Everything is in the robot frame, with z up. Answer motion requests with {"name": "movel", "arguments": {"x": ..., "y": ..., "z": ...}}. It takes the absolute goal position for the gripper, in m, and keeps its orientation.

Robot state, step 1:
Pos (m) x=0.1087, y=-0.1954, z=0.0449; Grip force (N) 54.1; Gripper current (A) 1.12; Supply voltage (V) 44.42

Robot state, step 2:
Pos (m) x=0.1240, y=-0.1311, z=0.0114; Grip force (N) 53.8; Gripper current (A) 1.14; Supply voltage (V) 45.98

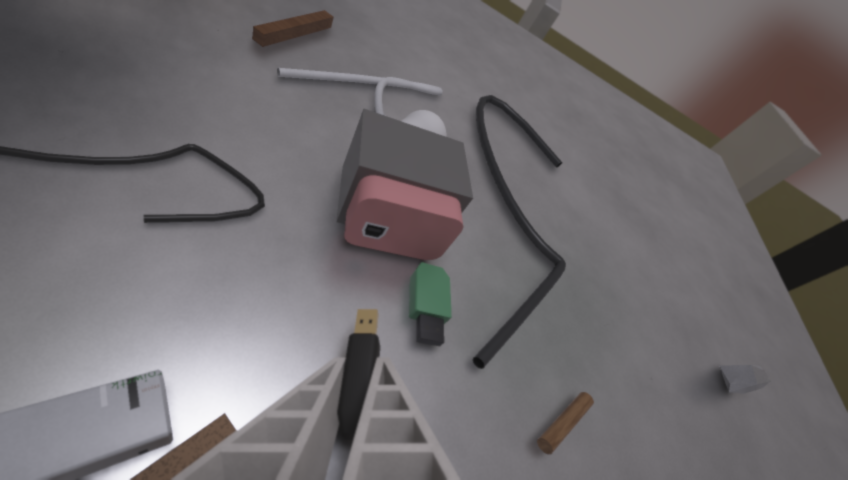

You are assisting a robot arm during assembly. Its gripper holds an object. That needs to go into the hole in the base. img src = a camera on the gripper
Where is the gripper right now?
x=0.1240, y=-0.1311, z=0.0114
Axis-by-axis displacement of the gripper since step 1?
x=0.0153, y=0.0643, z=-0.0335
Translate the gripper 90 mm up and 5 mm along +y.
{"name": "movel", "arguments": {"x": 0.1240, "y": -0.1261, "z": 0.1014}}
